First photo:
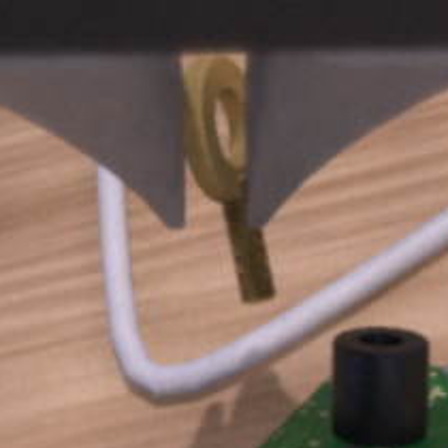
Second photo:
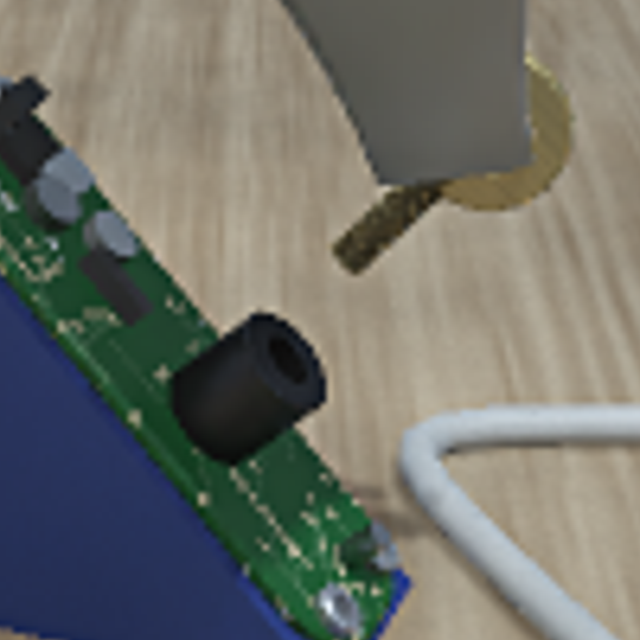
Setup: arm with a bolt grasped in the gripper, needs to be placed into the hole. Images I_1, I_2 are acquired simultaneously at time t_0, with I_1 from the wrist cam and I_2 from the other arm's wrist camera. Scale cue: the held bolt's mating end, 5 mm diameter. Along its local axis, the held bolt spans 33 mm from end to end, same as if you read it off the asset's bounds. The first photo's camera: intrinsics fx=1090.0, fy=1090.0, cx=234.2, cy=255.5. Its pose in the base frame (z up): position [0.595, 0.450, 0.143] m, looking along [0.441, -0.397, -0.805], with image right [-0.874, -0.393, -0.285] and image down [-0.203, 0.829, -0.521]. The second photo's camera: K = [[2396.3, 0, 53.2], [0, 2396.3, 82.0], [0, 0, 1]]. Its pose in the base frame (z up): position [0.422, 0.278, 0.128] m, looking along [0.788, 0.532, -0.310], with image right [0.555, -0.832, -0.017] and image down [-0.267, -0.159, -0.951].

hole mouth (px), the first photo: [380, 339]
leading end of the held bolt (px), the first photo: [259, 298]
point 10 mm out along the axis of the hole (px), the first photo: [382, 265]
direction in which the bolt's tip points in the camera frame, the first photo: [0.21, 0.95, 0.22]
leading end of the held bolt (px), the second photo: [344, 260]
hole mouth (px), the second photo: [288, 359]
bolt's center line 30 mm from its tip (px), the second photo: [531, 87]
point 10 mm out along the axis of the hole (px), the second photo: [352, 312]
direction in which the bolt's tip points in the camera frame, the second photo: [-0.66, 0.67, 0.34]
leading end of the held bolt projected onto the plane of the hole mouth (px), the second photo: [313, 283]
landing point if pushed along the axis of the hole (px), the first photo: [259, 334]
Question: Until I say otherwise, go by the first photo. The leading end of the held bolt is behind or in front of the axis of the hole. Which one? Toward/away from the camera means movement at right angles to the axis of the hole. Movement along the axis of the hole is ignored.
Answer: behind
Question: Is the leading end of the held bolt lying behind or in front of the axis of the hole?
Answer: behind
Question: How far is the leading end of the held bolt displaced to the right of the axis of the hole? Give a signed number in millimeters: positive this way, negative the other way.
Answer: -16.2
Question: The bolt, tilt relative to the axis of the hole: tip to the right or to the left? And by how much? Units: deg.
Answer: right, 11 degrees
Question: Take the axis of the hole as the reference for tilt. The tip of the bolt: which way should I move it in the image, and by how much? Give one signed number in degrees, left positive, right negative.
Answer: 11°
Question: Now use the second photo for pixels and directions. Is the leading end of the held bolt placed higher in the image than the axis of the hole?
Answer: yes
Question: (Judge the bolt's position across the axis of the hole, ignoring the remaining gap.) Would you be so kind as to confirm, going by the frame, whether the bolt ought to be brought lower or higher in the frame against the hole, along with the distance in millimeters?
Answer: Lower, 5.2 mm
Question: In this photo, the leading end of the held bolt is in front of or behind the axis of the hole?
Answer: behind
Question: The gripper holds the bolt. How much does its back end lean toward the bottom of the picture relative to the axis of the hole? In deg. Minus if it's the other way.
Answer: -6
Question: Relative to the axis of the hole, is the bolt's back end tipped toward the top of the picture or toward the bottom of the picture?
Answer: up
